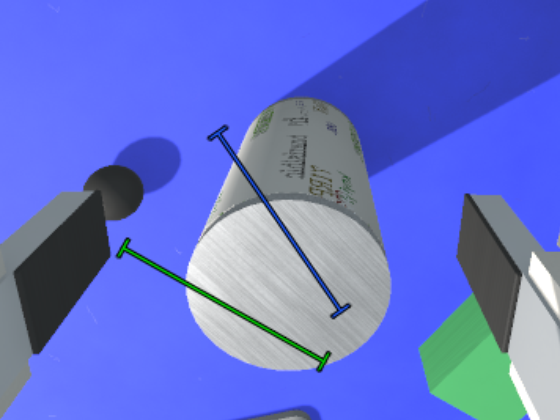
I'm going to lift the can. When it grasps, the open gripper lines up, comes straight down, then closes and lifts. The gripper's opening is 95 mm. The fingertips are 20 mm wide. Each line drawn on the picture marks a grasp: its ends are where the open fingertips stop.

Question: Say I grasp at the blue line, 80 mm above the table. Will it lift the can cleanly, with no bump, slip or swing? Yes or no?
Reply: Yes
